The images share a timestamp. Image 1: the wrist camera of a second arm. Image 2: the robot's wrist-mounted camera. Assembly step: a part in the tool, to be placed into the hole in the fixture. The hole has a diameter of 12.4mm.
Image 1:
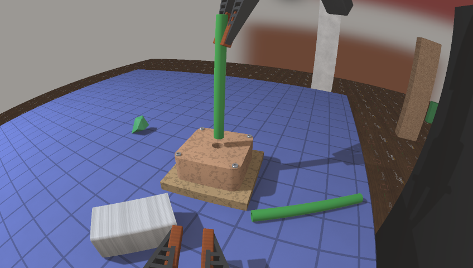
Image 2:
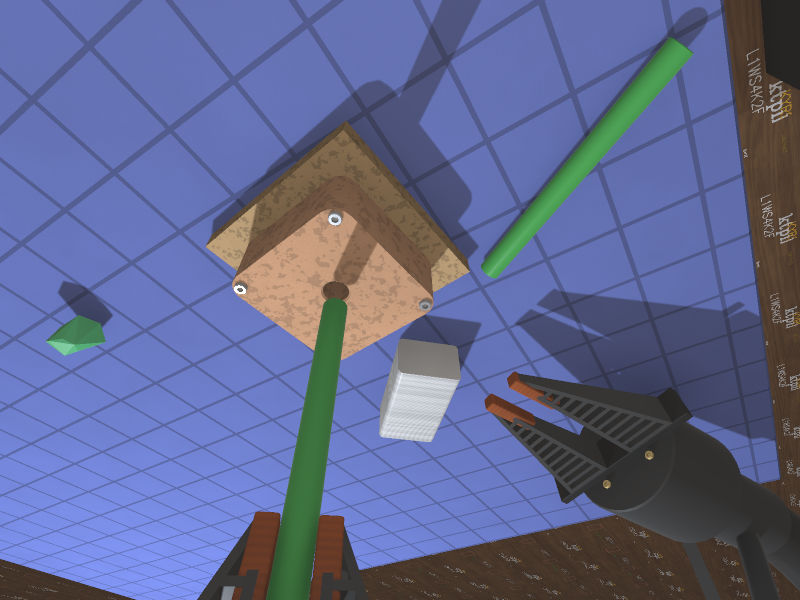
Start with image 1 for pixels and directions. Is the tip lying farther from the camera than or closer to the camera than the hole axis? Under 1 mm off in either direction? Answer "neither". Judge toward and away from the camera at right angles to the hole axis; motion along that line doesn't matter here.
neither

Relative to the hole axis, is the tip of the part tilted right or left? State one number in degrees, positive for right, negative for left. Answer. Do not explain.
-1.1

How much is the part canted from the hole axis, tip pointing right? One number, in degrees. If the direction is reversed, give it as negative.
-1.1

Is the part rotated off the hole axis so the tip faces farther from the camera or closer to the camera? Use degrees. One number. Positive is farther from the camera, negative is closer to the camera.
-0.7
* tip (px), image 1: (218, 136)
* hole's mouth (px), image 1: (218, 145)
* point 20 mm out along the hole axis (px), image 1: (218, 128)
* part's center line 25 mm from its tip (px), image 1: (219, 115)
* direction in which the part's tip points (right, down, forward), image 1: [-0.05, 0.89, 0.45]
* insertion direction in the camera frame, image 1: [-0.03, 0.88, 0.47]
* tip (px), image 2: (335, 307)
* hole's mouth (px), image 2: (335, 292)
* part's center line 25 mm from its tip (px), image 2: (328, 347)
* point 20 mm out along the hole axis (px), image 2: (331, 322)
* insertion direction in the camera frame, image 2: [0.00, -0.67, 0.74]
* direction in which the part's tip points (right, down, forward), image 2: [0.00, -0.66, 0.75]
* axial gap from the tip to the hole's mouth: 10.5 mm
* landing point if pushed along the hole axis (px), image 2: (337, 292)
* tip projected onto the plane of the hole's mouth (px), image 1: (218, 145)
